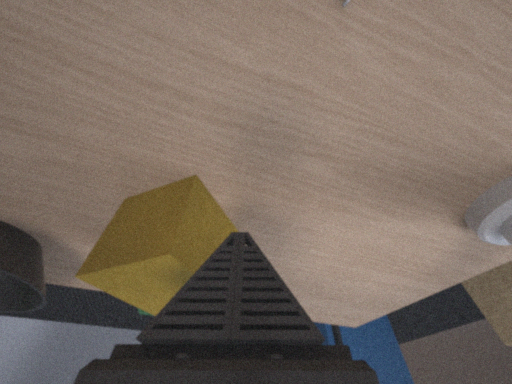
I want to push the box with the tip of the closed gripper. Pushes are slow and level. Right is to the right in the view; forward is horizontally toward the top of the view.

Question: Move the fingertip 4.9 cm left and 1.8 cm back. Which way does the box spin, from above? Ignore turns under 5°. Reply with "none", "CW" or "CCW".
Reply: CCW

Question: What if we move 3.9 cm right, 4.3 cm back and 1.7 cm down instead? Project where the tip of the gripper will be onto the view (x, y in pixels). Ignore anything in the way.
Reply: (292, 250)

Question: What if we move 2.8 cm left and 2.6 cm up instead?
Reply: (183, 278)

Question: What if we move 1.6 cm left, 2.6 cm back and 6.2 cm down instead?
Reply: (228, 196)

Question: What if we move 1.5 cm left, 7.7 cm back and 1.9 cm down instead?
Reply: (229, 269)
